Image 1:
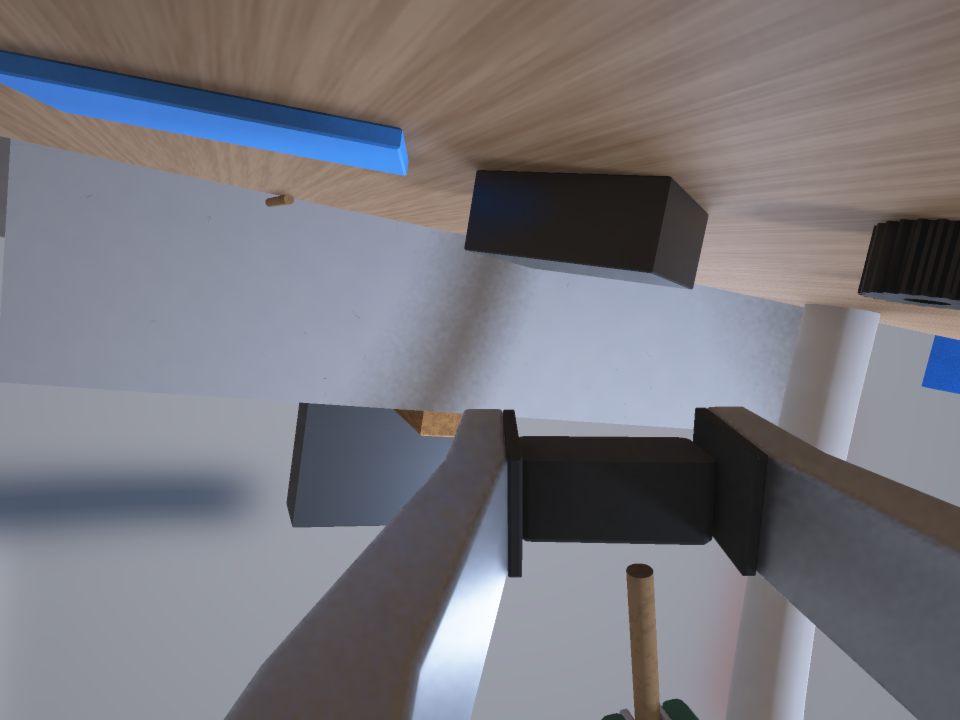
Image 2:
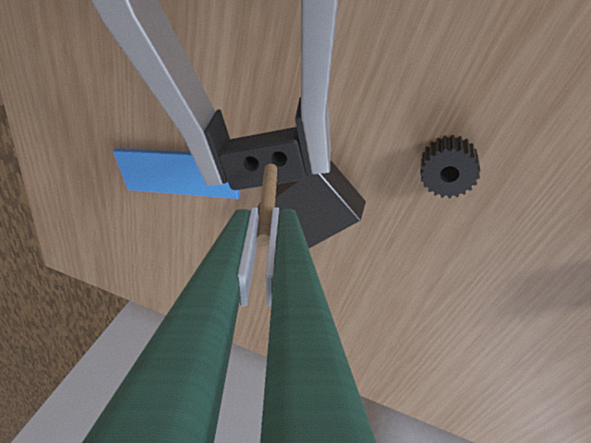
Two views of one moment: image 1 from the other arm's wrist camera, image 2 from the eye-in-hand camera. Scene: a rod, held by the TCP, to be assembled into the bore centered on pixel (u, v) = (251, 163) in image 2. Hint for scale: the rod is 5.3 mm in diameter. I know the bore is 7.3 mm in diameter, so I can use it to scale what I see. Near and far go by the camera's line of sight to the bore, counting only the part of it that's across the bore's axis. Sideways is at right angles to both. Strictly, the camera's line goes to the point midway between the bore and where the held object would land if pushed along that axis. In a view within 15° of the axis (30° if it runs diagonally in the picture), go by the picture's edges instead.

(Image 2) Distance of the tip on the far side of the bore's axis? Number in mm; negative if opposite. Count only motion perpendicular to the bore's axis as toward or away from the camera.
-6.0
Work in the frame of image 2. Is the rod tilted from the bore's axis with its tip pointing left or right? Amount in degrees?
Left, 8°
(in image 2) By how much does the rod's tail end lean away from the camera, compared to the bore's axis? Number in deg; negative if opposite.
2
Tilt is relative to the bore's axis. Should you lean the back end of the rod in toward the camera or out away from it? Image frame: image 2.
toward
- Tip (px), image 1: (639, 570)
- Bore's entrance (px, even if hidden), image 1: (587, 529)
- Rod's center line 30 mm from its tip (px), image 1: (646, 697)
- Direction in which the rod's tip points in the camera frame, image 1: [-0.11, -0.97, -0.21]
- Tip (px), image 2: (270, 169)
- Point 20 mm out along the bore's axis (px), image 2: (240, 185)
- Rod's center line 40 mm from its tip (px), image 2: (265, 231)
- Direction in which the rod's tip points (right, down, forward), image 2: [0.00, -0.63, 0.78]
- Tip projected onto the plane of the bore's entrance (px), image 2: (274, 160)
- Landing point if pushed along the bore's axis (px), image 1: (640, 529)
